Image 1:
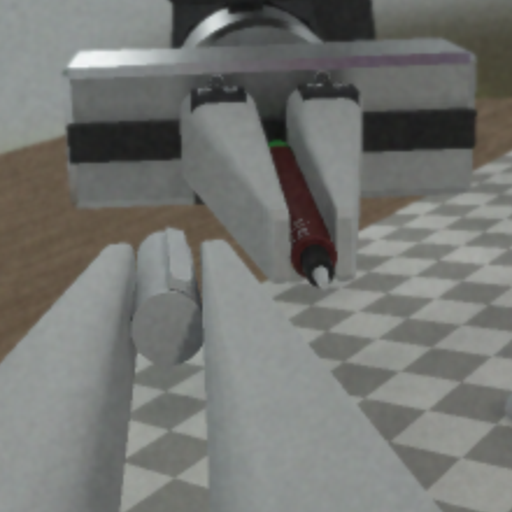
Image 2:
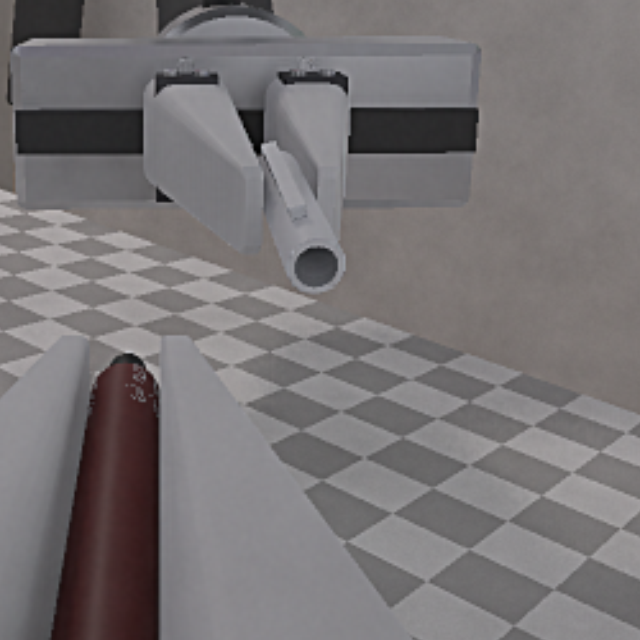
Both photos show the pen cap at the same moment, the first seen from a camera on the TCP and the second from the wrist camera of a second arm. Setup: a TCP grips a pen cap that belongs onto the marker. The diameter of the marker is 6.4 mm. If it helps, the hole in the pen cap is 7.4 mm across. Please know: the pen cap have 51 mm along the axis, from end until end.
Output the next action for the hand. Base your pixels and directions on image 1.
Tilt the pen cap's back end 3 degrees left and 8 degrees farther from the camera, pivoting on its leading end. Move the pen cap 29.1 mm right and 15.3 mm farther from the camera. Then guide it straight on.
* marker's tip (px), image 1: [324, 285]
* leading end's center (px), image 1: [164, 257]
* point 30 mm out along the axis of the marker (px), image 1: [347, 347]
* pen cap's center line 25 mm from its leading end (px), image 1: [166, 287]
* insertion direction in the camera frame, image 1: [0.00, -0.28, 0.96]
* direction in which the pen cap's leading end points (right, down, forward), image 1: [-0.03, -0.14, 0.99]
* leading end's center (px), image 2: [316, 267]
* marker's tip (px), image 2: [129, 357]
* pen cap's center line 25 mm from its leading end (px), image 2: [293, 215]
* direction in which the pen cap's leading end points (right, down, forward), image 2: [0.03, 0.43, -0.90]
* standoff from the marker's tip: 12.8 mm
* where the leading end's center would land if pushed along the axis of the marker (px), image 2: [327, 287]
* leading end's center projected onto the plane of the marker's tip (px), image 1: [165, 236]
